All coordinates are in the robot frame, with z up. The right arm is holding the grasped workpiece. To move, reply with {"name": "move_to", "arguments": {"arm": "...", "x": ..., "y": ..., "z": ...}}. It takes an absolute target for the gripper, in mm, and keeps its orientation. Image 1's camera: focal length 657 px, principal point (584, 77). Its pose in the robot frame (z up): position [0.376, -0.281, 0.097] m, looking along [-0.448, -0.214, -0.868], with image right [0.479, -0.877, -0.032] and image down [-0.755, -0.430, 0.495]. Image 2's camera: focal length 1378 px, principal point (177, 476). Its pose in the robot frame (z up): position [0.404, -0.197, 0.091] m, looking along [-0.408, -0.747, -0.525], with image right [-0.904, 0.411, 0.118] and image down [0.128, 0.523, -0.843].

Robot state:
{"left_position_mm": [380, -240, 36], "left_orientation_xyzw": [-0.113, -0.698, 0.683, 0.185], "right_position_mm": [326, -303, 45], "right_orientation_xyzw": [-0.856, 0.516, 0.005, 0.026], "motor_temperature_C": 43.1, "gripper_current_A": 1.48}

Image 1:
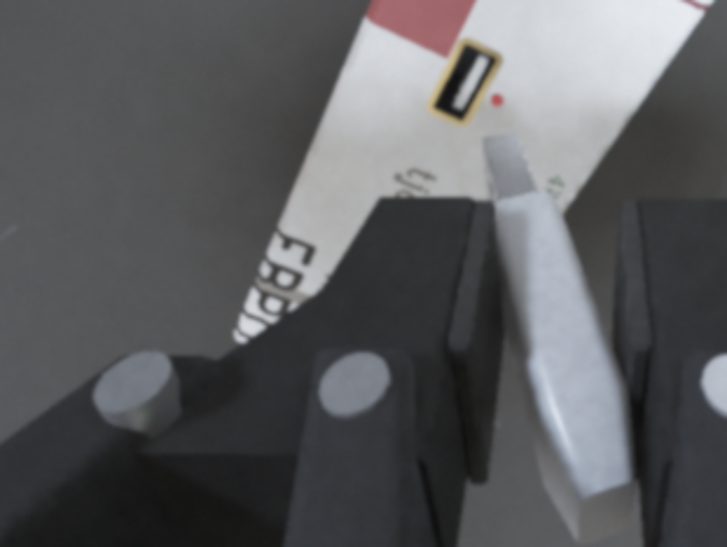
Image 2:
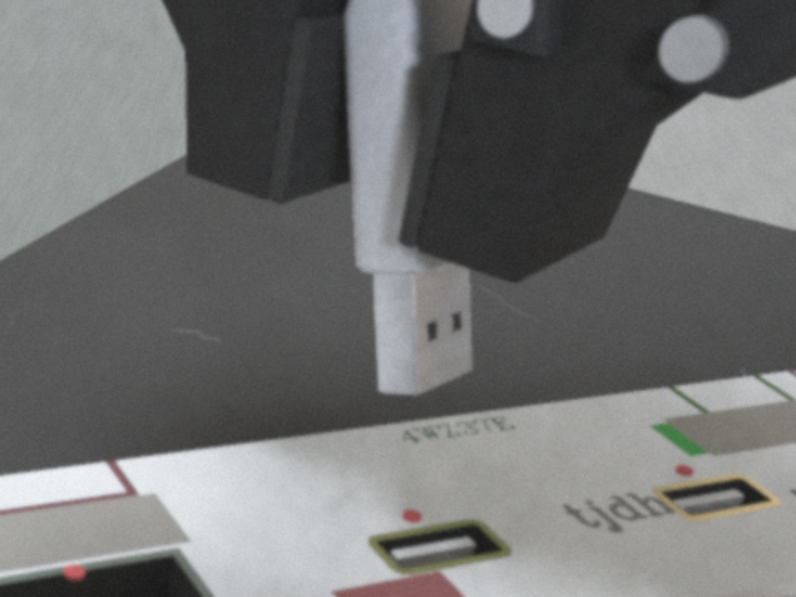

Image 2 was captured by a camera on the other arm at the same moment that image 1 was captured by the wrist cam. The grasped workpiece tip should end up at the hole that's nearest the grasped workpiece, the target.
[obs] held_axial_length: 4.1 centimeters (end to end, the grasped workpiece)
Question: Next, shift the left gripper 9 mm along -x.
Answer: {"name": "move_to", "arguments": {"arm": "left", "x": 371, "y": -240, "z": 36}}

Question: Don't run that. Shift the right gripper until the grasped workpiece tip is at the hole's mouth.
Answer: {"name": "move_to", "arguments": {"arm": "right", "x": 326, "y": -295, "z": 30}}

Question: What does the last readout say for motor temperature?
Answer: 43.1 C
